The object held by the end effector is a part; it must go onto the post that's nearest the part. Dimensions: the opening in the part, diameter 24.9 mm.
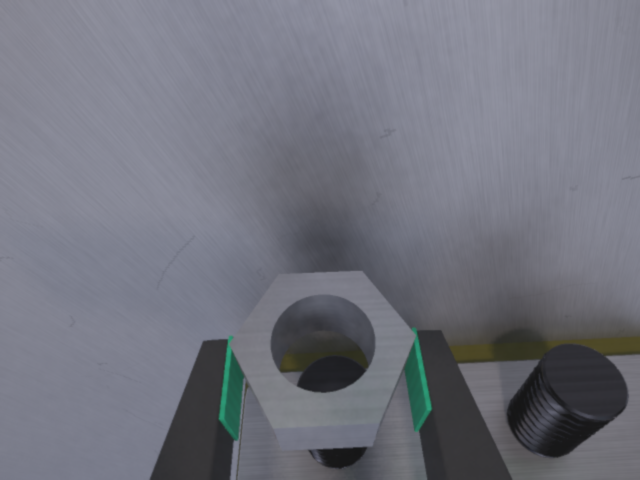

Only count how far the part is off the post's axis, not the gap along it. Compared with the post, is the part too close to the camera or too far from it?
Too far
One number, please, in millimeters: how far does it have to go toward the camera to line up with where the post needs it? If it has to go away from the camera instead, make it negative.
+1.4 mm
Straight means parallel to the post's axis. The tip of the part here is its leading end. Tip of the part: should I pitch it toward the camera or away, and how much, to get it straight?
Toward, 3°
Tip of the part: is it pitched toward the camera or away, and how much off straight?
Away, 3°
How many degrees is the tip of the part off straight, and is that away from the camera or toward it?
3°, away from the camera
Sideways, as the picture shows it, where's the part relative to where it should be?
Too far left
